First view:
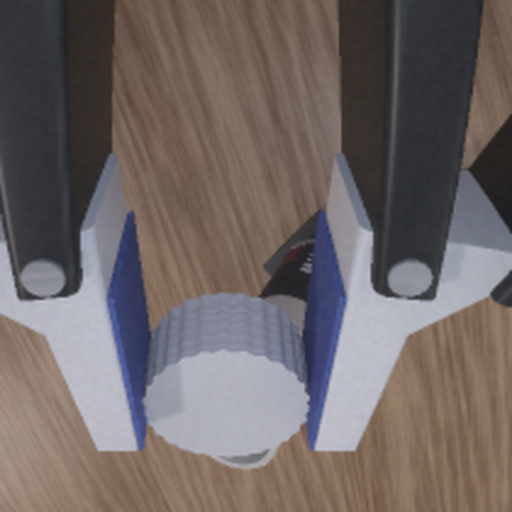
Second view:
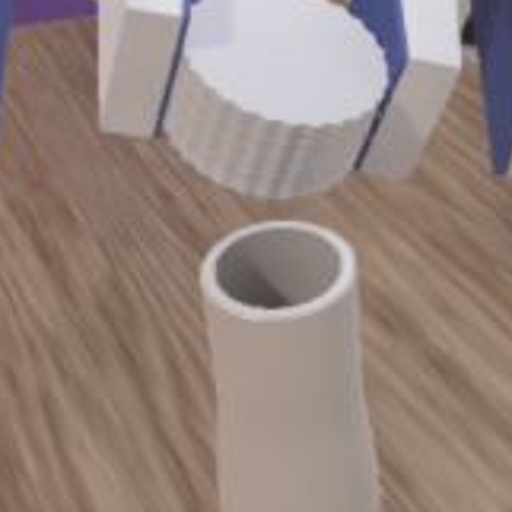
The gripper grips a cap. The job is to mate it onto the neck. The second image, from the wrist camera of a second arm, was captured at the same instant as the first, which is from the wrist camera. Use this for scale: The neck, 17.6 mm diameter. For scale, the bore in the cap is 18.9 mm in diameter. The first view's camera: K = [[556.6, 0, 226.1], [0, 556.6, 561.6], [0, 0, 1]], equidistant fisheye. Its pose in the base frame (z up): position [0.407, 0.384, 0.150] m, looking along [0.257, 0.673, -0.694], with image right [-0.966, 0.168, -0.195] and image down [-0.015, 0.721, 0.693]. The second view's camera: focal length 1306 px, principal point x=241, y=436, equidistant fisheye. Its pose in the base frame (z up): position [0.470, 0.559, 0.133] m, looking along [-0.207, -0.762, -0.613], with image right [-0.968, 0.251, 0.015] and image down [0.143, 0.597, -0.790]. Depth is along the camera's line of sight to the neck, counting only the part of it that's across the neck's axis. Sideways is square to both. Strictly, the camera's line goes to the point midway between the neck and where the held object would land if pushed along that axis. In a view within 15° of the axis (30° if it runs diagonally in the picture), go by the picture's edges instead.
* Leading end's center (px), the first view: x=226, y=351
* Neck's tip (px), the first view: x=234, y=436
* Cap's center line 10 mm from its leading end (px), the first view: x=226, y=397
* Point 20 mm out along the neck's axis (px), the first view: x=199, y=509
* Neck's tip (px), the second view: x=278, y=266
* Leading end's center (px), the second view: x=260, y=124
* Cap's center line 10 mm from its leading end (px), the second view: x=281, y=65
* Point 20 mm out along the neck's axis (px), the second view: x=263, y=117
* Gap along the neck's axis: 4.7 mm
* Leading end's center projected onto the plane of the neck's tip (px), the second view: x=264, y=155
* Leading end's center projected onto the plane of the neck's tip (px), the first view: x=235, y=337

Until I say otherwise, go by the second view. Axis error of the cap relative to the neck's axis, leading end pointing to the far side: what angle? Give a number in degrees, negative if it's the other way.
12.6

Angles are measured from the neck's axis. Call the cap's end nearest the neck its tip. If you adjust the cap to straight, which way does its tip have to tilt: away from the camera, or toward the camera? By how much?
Toward the camera, 12.6 degrees

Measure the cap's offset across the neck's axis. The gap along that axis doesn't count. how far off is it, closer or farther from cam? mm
farther, 22.4 mm

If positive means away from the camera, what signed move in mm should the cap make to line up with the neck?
-22.4 mm

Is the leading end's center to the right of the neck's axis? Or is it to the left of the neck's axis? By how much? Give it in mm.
0.3 mm left

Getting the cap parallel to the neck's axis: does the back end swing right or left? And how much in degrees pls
17.7° left

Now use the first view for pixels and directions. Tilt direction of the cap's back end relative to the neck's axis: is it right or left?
Right

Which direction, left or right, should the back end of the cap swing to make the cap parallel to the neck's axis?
Left
